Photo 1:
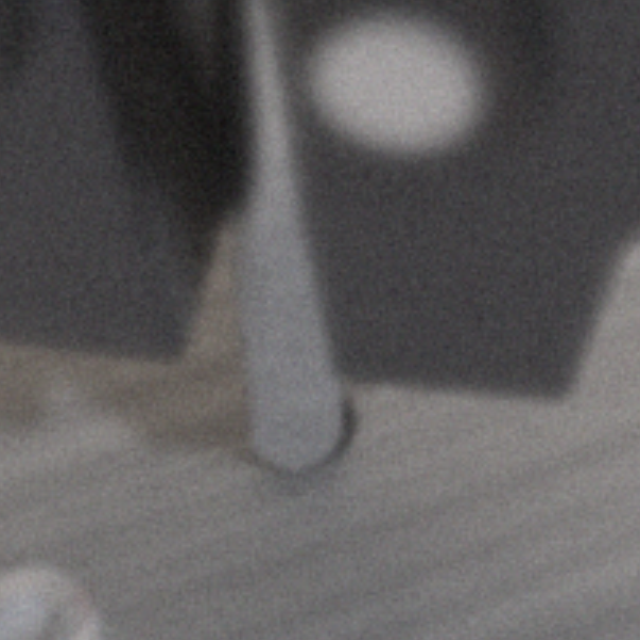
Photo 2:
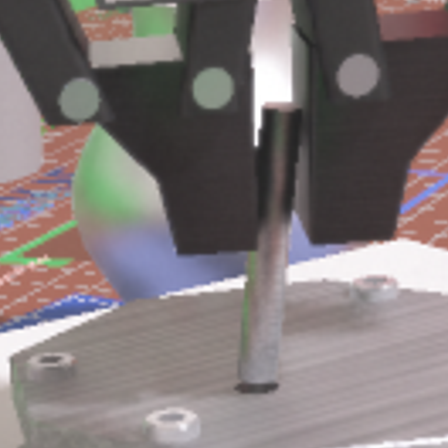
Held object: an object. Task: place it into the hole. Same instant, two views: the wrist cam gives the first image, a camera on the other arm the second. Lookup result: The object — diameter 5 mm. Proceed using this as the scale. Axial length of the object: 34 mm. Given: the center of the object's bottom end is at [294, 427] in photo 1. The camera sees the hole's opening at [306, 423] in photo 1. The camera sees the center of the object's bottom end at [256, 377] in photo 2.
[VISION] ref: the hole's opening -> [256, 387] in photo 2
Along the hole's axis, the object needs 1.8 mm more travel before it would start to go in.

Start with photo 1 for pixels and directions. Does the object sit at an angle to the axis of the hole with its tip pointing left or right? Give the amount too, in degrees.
5.8 degrees left
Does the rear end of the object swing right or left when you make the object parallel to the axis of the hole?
Left
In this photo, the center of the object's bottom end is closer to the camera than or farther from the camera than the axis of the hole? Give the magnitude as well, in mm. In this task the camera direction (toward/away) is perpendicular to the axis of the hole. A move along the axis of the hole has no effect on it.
1 mm closer
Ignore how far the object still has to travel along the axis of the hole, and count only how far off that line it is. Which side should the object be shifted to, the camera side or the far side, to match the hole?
The far side, 1 mm.
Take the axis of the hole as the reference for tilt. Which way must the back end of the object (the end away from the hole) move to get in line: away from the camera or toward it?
Away from the camera
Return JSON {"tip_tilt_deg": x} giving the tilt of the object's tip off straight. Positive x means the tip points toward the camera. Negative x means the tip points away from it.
{"tip_tilt_deg": -2.8}
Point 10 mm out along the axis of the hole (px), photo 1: [279, 312]
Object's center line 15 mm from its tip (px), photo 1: [285, 253]
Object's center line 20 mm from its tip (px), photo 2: [271, 222]
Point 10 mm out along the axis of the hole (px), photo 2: [254, 311]
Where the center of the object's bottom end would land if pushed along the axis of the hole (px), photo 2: [257, 390]
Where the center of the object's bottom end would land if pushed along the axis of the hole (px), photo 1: [299, 446]
